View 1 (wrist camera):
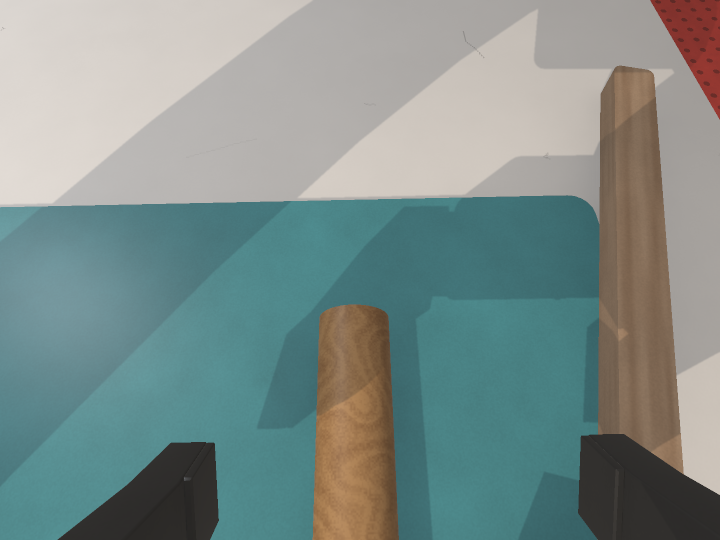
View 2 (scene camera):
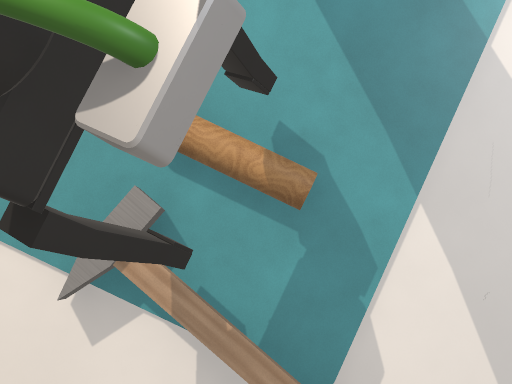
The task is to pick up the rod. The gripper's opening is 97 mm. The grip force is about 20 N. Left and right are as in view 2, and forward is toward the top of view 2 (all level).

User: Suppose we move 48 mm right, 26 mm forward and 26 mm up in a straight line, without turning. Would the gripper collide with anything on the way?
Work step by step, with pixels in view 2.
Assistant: Path of the gripper's tip: [217, 166] to [304, 113]
Height above the table: 30 mm to 56 mm
Nothing is in the way.
Answer: No.
